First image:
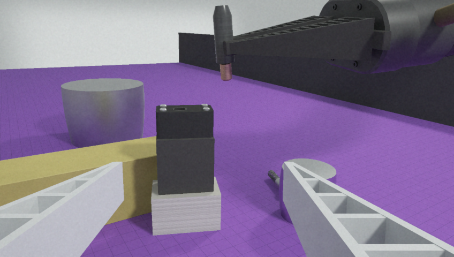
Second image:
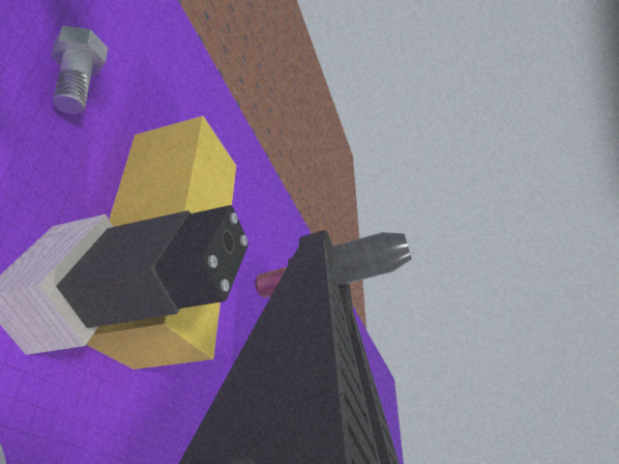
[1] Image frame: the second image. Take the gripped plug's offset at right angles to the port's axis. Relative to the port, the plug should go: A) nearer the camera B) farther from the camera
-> B
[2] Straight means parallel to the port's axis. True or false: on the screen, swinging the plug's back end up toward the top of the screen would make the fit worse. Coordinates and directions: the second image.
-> True
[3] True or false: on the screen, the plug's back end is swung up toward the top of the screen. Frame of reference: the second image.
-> True
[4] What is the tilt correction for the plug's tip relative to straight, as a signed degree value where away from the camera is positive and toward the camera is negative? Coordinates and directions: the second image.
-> +3°
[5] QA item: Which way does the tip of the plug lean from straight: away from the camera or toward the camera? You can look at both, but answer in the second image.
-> The tip leans 3° toward the camera.
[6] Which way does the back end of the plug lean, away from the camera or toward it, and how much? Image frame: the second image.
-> Away from the camera, 3 degrees.
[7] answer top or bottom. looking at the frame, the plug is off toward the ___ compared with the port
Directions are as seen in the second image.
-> bottom
